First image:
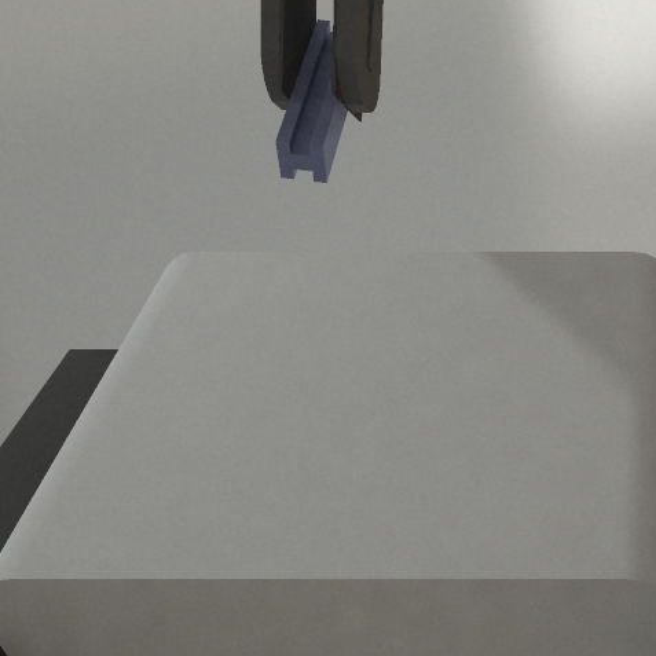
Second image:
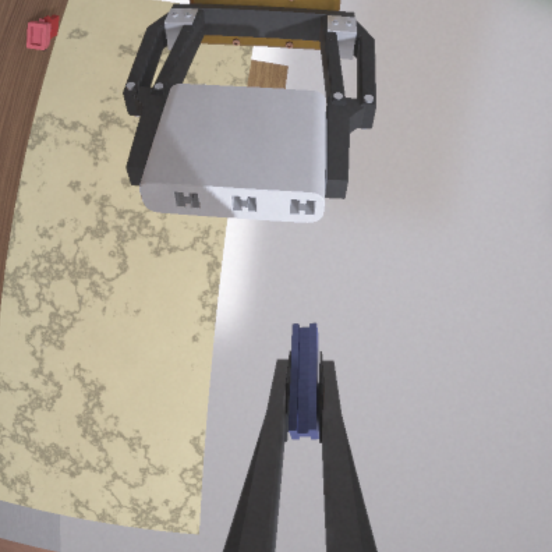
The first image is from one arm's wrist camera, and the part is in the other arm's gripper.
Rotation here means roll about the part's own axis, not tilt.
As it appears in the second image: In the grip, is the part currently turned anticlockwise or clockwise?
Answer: Anticlockwise
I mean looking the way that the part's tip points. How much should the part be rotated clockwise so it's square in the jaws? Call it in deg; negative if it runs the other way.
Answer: +7
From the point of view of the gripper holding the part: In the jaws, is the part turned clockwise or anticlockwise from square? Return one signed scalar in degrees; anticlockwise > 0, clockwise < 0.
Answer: +7
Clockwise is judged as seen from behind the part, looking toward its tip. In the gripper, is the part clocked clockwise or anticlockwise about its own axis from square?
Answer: Anticlockwise
